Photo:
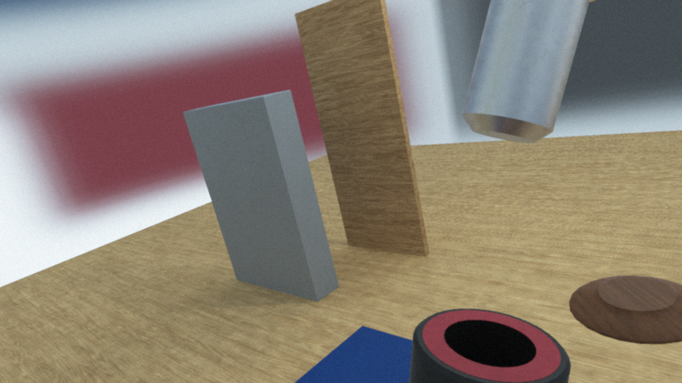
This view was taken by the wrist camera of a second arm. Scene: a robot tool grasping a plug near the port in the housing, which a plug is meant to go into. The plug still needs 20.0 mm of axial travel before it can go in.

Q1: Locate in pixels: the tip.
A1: (502, 136)

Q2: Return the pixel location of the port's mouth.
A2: (489, 341)

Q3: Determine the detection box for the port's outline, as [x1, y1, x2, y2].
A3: [443, 319, 536, 367]

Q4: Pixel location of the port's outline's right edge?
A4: (536, 351)

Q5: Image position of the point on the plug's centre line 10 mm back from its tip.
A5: (531, 26)

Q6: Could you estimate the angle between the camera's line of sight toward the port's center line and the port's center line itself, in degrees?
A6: 61.1

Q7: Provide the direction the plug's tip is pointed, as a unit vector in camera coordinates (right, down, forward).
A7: [-0.22, 0.97, 0.13]

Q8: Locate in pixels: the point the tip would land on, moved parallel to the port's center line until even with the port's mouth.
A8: (478, 329)

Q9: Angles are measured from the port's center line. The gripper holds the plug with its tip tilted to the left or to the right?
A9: The tip is tilted to the left.

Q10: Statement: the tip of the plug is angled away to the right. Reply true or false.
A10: false

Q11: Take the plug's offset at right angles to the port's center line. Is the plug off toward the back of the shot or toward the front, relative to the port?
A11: Toward the back

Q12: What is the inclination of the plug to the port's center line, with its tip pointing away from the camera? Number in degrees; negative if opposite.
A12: -10.6
